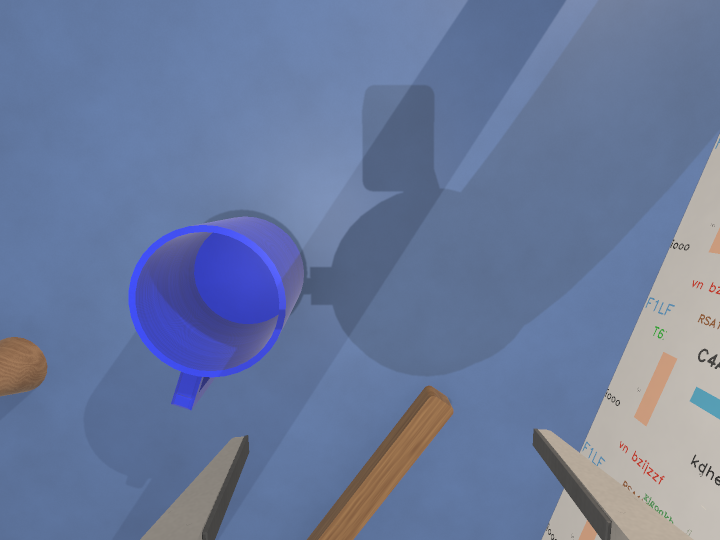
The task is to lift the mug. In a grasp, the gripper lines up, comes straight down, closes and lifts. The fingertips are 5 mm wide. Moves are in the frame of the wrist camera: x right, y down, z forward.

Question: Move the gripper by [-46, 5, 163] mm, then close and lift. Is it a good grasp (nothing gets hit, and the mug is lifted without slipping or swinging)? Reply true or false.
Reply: false
